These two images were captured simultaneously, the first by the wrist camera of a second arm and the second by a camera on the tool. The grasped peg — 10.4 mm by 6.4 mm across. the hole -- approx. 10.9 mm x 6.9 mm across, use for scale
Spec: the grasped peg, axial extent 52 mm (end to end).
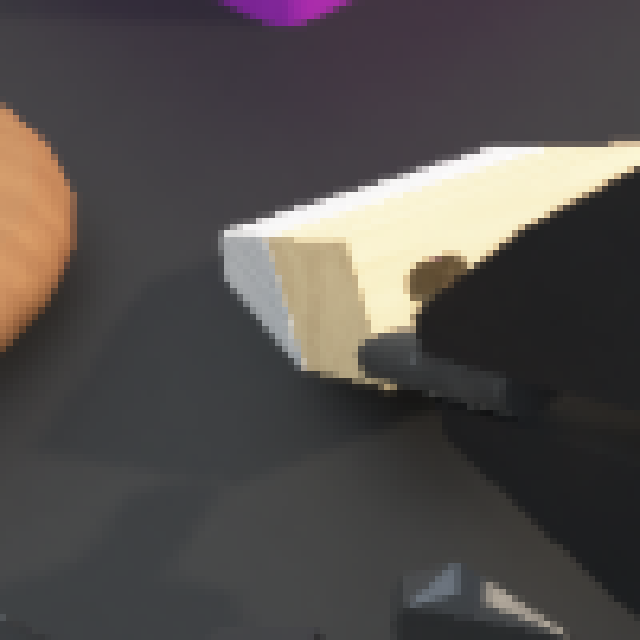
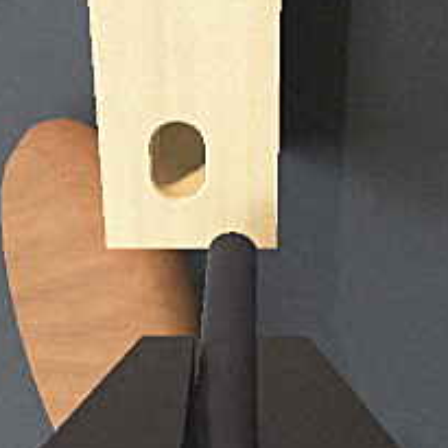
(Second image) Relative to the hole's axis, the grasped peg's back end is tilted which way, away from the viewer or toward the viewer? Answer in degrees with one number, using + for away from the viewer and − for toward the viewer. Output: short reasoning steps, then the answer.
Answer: If it were straight, the grasped peg would be seen about 30° from end-on
It's seen about 33° from end-on
Its back end leans 33 - 30 = 3° away from the viewer, so its tip points toward the viewer
=> 3

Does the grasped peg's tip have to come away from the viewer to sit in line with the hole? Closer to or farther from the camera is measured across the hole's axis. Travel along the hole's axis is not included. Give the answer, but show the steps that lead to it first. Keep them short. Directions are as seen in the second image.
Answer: The second image: tip at (232, 265), hole at (179, 161)
The first image: tip at (389, 353), hole at (439, 281)
Let g be the gap along the axis, d the offset away from the second image's camera, and s the offset to the right in the second image
s ≈ 8.2 mm
In the second image it looks 12.3 mm out along the axis: 0.4 g + 0.91 d - 0.07 s = 12.3
In the first image it looks -6.4 mm out along the axis: 0.43 g - 0.86 d + 0.25 s = -6.4
Solving: g = 4.6 mm, d = 12.1 mm
=> No

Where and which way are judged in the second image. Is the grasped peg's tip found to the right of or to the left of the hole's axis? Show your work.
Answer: Tip at (232, 265), hole at (179, 161)
Gap along the axis ≈ 4.5 mm
Pushed straight in, it lands at (233, 249)
Its miss has a component of 62.1 px to the right
Scale that way ≈ 7.53 px/mm
Offset = 62.1 / 7.53 = 8.2 mm
=> Right
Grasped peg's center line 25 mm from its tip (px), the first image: (454, 368)
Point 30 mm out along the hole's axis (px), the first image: (532, 289)
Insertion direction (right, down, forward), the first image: [-0.53, -0.09, 0.85]
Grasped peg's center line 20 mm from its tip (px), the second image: (228, 361)
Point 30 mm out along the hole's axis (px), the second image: (159, 278)
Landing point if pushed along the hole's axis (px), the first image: (376, 351)
